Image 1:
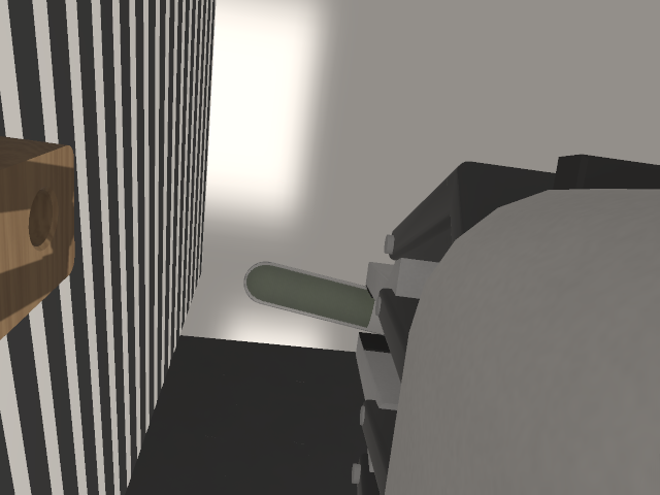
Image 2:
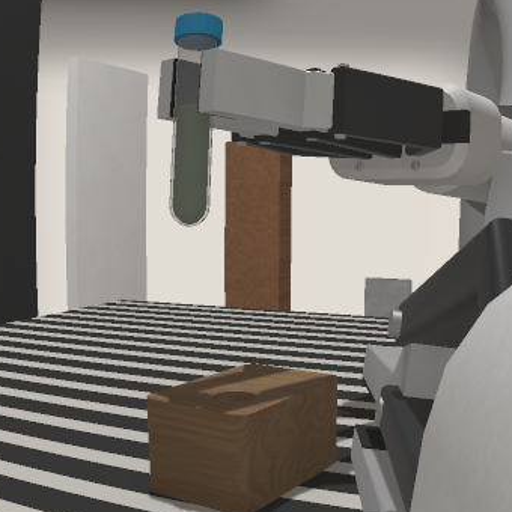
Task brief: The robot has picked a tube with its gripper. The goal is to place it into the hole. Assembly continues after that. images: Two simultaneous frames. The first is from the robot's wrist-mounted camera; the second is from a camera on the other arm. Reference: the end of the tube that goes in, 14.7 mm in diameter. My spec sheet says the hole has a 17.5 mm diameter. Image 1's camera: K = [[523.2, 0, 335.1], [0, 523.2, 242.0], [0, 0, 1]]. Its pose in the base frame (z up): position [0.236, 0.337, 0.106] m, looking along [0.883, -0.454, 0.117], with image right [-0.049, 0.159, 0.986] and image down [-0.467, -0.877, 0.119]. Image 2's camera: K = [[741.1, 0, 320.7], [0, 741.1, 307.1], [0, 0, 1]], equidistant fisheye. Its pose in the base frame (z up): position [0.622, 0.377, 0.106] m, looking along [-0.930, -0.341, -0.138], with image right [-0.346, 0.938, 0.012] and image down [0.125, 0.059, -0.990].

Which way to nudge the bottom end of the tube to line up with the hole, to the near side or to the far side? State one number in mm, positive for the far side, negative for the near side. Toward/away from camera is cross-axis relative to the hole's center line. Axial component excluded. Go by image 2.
-3.6
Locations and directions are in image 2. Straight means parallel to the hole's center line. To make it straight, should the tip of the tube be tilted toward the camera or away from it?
The tip should be tilted 10° away from the camera.
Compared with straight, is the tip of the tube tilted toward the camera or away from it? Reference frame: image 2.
The tip is tilted 10° toward the camera.
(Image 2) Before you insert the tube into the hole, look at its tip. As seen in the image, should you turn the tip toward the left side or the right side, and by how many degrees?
The right side, 2 degrees
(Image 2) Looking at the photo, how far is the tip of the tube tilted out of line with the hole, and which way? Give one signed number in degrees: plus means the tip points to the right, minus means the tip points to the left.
-2°
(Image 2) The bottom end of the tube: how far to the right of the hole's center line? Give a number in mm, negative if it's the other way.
-16.4
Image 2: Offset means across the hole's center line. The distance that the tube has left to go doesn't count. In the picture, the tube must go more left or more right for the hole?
More right
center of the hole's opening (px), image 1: (44, 218)
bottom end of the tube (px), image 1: (245, 277)
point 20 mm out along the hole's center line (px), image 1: (112, 226)
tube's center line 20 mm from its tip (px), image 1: (301, 292)
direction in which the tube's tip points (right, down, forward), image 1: [-0.97, -0.25, 0.01]
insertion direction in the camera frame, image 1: [-0.99, -0.12, -0.12]
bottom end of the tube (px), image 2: (188, 226)
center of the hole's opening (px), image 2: (234, 394)
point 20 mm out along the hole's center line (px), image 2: (234, 340)
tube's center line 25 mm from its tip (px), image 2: (191, 158)
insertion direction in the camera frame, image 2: [-0.01, 0.99, 0.14]
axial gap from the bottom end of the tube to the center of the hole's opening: 61.6 mm
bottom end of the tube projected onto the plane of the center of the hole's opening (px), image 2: (190, 392)
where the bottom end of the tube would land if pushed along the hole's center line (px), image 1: (55, 256)
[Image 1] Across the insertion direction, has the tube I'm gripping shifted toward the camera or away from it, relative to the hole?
It has shifted away from the camera.
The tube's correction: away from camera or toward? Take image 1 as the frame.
Toward the camera.
